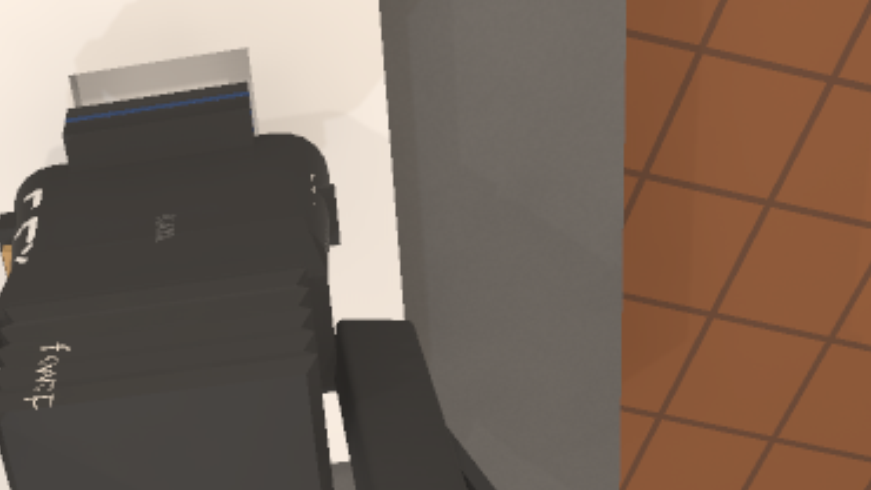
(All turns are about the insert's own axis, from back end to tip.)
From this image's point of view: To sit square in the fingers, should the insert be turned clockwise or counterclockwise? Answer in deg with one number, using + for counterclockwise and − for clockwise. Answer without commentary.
-10

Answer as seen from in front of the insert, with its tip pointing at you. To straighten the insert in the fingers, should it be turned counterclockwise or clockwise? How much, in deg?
Counterclockwise, 10°

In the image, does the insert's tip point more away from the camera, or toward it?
Away

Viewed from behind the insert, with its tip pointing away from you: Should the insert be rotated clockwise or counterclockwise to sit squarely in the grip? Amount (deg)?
Clockwise, 10°
